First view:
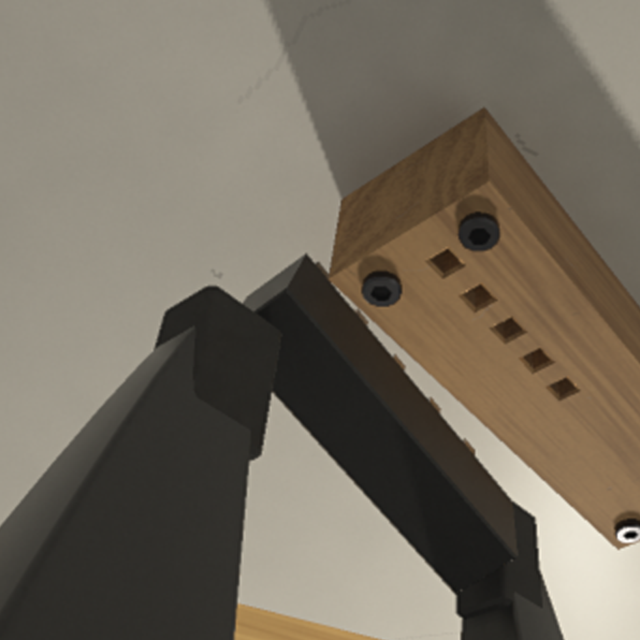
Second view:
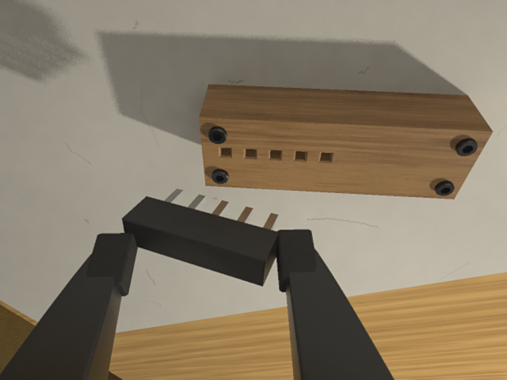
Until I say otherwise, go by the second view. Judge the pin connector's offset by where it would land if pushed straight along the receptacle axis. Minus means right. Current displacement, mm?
14.2 mm
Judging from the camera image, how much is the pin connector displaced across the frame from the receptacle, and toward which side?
14.2 mm toward the left
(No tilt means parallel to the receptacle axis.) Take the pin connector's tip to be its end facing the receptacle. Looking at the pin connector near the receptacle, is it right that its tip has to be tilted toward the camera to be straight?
Yes
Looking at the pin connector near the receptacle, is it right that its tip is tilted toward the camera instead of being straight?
No
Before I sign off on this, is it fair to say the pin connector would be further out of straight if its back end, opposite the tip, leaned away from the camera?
No
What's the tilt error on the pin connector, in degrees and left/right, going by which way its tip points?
17° right
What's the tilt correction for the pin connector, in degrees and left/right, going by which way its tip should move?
17° left
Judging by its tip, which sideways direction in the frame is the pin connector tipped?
Right
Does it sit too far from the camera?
Yes.
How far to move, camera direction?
10.4 mm toward the camera.
